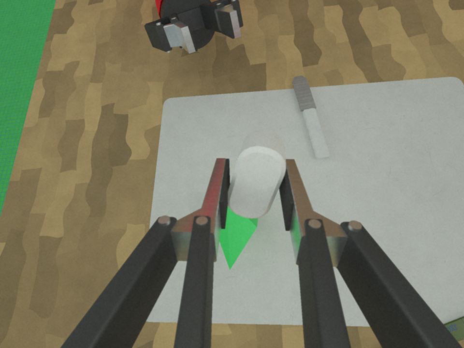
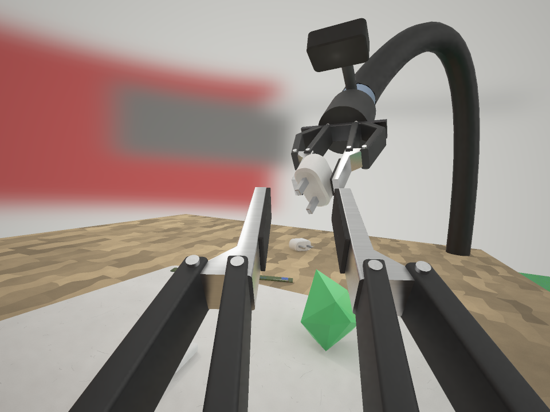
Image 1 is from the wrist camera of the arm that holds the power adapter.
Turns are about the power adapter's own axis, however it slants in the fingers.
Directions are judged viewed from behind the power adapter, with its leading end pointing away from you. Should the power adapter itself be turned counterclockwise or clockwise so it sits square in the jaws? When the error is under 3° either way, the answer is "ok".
counterclockwise

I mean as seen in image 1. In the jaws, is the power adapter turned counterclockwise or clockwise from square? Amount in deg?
14° clockwise
